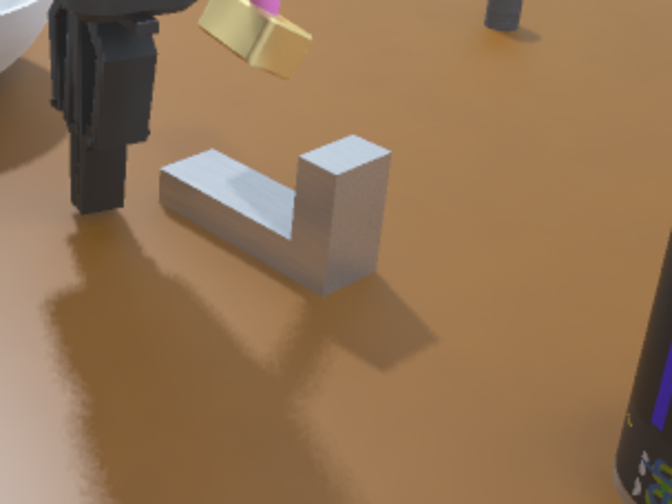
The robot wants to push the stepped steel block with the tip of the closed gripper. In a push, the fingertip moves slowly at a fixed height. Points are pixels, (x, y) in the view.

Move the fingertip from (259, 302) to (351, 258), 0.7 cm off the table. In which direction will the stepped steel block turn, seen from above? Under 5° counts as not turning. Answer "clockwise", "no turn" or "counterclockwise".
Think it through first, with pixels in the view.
In the view, it goes mostly right.
The center of mass is at (286, 211). Projected to the push's height, it's at (284, 232).
The push's line passes below the center of mass.
Pushing right, below the center of mass, turns it counterclockwise.
Answer: counterclockwise
